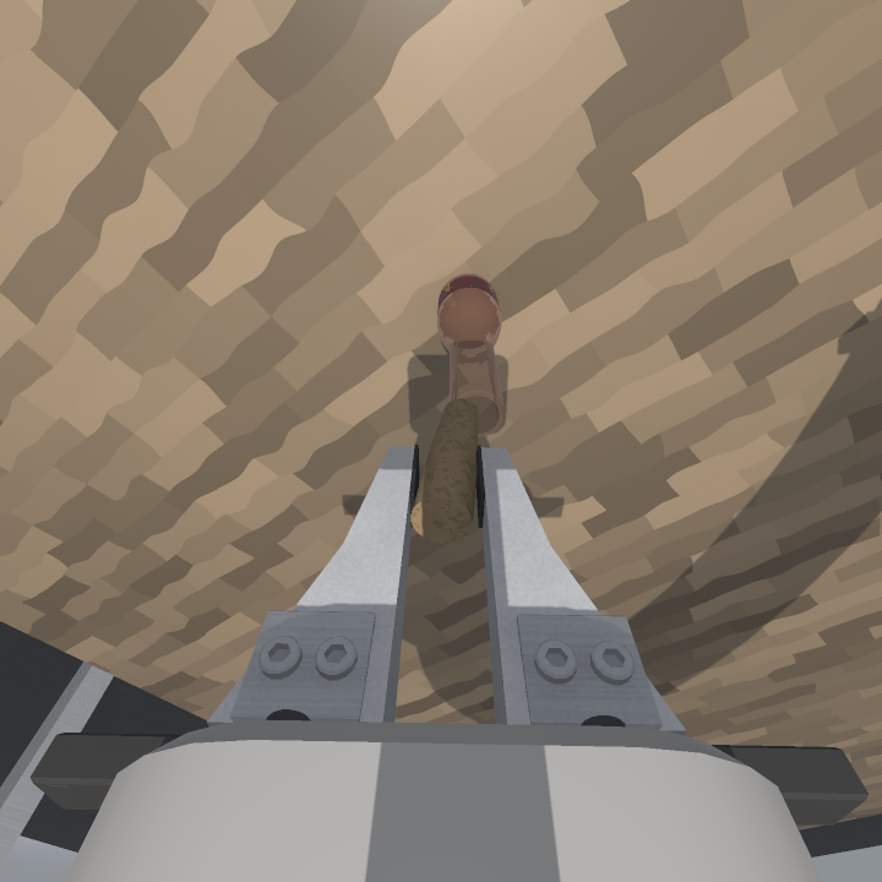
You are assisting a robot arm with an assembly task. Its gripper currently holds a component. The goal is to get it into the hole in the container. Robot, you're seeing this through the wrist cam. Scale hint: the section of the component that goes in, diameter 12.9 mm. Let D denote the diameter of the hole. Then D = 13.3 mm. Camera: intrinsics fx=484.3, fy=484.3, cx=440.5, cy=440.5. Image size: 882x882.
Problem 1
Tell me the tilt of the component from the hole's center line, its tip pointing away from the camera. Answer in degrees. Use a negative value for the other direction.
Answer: 1
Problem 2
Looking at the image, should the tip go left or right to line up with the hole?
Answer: right
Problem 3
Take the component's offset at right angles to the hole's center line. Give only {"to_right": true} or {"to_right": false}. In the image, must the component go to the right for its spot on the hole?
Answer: {"to_right": true}
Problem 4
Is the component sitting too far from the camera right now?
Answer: No
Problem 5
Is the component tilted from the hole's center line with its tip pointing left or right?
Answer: right
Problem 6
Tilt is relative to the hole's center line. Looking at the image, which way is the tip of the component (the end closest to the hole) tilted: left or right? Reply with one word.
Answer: right
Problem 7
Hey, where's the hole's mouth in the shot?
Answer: [476, 415]
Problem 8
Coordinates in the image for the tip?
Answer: [461, 413]
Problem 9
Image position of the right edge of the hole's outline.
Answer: [499, 414]
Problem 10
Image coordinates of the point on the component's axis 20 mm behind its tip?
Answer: [454, 453]
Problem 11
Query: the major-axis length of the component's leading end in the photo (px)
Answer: 34
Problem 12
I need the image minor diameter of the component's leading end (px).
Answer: 29
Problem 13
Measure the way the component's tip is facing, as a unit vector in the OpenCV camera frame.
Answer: [0.13, -0.56, 0.82]
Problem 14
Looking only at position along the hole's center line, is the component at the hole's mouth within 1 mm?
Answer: yes
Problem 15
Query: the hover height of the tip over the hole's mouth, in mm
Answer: 0.7
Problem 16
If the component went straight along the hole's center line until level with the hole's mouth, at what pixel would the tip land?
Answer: [461, 412]
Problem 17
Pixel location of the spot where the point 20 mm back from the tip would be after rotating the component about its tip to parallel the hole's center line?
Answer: [462, 453]
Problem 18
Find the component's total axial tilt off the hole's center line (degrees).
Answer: 6
